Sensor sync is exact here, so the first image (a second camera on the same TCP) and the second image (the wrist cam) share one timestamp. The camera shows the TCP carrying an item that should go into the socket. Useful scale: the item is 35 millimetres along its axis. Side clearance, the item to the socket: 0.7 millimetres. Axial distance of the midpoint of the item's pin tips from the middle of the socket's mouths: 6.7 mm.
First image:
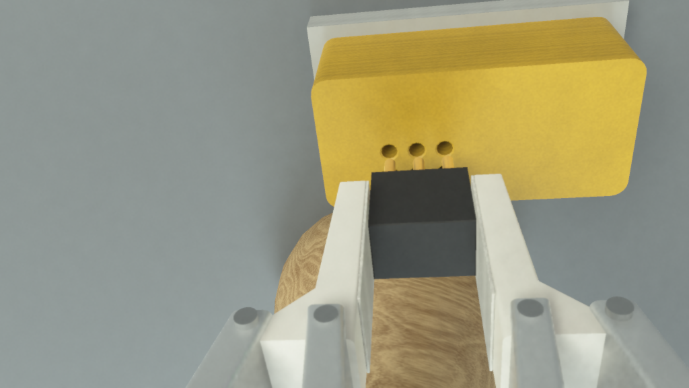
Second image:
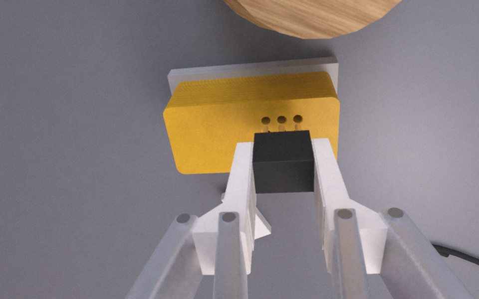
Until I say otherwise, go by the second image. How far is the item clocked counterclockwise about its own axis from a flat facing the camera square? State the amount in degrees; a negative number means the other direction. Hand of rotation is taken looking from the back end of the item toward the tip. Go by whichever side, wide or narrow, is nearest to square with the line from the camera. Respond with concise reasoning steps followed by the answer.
Across its tip, its midline runs from (263, 135) to (300, 133)
Square to the camera, that would run from (263, 135) to (300, 133)
So it's rolled about 0°
So: 0

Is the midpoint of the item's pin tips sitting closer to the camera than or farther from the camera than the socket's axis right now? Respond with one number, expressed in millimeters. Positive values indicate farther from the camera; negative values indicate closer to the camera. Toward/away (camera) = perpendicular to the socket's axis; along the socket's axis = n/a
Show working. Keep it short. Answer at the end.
The second image: tip at (281, 134), socket at (281, 127)
The first image: tip at (419, 174), socket at (417, 162)
Let g be the gap along the axis, d the offset away from the second image's camera, and s the offset to the right in the second image
s ≈ -0.3 mm
In the second image it looks 3.6 mm out along the axis: 0.51 g + 0.86 d = 3.6
In the first image it looks 3.3 mm out along the axis: 0.52 g - 0.85 d = 3.3
Solving: g = 6.7 mm, d = 0.2 mm
So: 0.2

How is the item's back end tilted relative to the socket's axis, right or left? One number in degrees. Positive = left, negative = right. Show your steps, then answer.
Tip at (281, 134)
30 mm back along its center line: (283, 171)
If it were straight, that would be at (283, 171)
The difference has a component of 0.0 px left
At about 2.35 px/mm, that's 0.0 / 2.35 = 0.0 mm
Its back end leans asin(0.0 / 30) = 0° that way
So: 0
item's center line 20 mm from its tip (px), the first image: (421, 215)
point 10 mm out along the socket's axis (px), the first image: (418, 181)
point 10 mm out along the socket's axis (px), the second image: (282, 137)
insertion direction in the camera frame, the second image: [0.07, -0.56, 0.82]
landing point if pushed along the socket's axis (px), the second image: (281, 127)
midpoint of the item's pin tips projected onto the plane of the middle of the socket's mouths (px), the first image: (418, 161)
